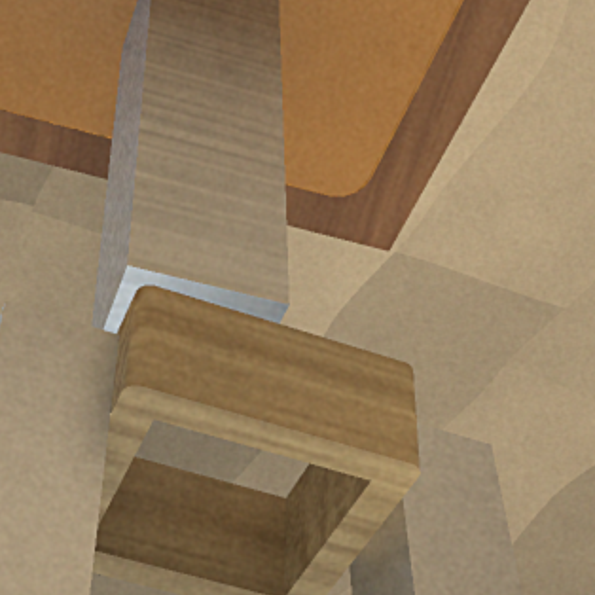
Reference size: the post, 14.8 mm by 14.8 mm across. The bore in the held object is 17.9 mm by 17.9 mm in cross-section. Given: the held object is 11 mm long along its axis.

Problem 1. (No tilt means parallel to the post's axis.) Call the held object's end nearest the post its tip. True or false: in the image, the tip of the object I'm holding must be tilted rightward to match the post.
False

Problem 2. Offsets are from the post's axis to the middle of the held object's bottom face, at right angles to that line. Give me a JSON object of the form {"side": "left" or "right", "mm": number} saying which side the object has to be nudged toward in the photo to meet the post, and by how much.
{"side": "left", "mm": 4.1}

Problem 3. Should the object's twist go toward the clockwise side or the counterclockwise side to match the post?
counterclockwise
